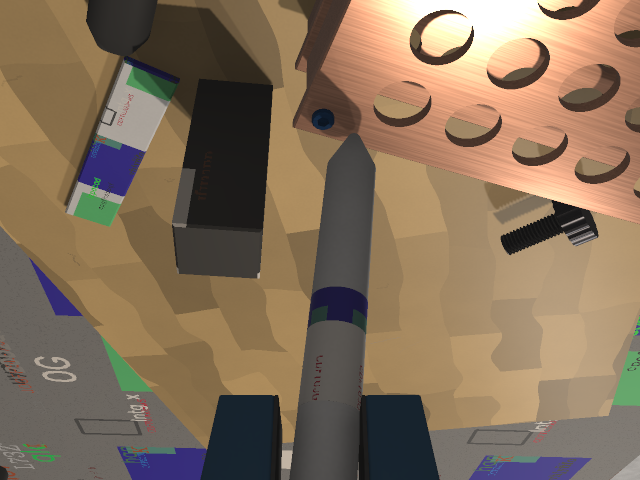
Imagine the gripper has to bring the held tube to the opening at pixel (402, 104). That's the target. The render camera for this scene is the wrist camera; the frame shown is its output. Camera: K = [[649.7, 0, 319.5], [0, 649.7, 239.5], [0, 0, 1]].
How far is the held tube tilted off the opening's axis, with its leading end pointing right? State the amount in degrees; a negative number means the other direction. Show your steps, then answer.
Leading end at (354, 137)
50 mm back along its center line: (336, 327)
If it were straight, that would be at (363, 322)
The difference has a component of 27.2 px left
At about 5.4 px/mm, that's 27.2 / 5.4 = 5.0 mm
Its tail end leans asin(5.0 / 50) = 6° that way, so its leading end points right
Final answer: 6
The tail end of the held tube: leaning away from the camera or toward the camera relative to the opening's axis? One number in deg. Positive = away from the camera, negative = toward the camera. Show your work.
If it were straight, the held tube would be seen about 42° from end-on
It's seen about 45° from end-on
Its tail end leans 45 - 42 = 3° away from the camera, so its leading end points toward the camera
Final answer: 3
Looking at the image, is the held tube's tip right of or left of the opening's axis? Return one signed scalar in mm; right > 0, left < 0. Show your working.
Leading end at (354, 137), opening at (402, 104)
Gap along the axis ≈ 1.3 mm
Pushed straight in, it lands at (354, 133)
Its miss has a component of 50.6 px left
Scale that way ≈ 4.41 px/mm
Offset = 50.6 / 4.41 = 11.5 mm
Final answer: -11.5
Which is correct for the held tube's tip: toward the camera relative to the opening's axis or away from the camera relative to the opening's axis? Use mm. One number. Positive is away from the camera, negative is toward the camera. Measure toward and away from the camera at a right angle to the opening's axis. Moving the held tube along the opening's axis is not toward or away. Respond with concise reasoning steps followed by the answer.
Leading end at (354, 137), opening at (402, 104)
Gap along the axis ≈ 1.3 mm
Pushed straight in, it lands at (354, 133)
Its miss has a component of 23.5 px away from the camera
Scale that way ≈ 3.38 px/mm
Offset = 23.5 / 3.38 = 7.0 mm
Final answer: 7.0
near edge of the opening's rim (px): (401, 81)
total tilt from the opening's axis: 6°
